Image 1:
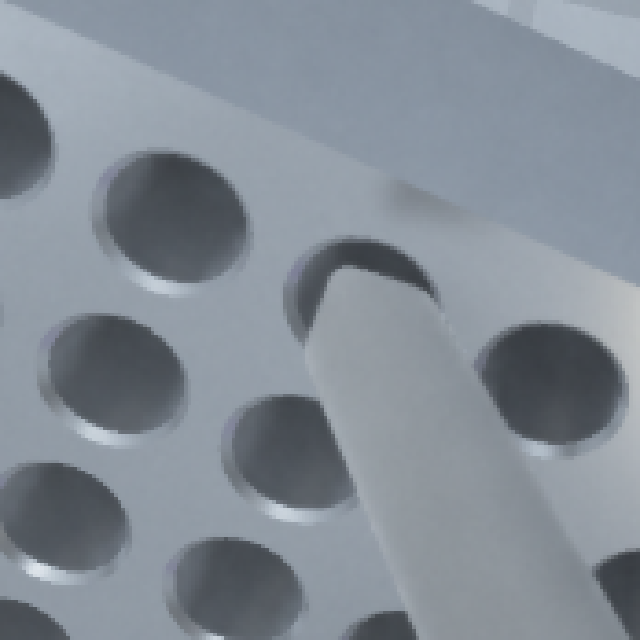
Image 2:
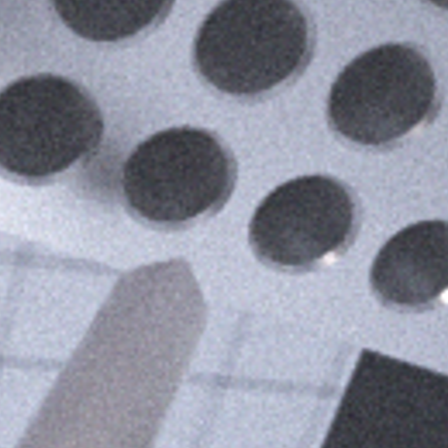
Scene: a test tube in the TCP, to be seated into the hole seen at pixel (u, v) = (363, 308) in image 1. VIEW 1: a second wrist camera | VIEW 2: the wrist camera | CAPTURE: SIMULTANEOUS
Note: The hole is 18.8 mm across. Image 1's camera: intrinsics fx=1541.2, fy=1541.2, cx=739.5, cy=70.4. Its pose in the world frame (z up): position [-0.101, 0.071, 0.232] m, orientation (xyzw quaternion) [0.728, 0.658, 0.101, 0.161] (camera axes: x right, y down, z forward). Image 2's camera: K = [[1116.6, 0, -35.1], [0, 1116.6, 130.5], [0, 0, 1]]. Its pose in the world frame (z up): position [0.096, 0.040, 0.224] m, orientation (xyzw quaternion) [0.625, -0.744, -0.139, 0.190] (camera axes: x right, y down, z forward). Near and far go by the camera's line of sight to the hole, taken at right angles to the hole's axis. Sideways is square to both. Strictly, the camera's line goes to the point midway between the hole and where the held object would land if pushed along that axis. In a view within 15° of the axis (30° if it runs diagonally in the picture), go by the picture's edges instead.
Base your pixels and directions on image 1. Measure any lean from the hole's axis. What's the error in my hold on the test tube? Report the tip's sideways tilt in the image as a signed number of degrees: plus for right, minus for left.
-27°
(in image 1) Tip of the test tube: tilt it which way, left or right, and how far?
27° to the right
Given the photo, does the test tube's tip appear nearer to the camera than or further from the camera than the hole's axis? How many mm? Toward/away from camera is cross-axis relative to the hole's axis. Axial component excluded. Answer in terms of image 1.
nearer, 10 mm
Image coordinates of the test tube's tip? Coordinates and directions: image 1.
x=345, y=280
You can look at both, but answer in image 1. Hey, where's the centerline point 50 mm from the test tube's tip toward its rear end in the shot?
x=472, y=538
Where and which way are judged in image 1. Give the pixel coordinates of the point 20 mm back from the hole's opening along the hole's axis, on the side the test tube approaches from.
x=314, y=394
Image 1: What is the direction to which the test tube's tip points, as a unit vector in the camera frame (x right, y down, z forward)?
[-0.45, -0.38, 0.81]
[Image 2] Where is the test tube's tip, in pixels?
x=180, y=267
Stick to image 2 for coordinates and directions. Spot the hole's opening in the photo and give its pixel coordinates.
x=177, y=180
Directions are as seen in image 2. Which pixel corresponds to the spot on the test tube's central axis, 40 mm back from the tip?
x=108, y=403
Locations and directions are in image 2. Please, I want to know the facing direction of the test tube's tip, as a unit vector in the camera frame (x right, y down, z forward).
[0.41, -0.37, 0.83]
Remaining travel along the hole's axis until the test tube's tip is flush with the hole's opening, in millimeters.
11 mm
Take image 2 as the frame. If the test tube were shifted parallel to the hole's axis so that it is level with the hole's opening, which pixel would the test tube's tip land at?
x=163, y=232
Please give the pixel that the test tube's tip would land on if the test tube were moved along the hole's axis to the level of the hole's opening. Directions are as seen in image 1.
x=371, y=238
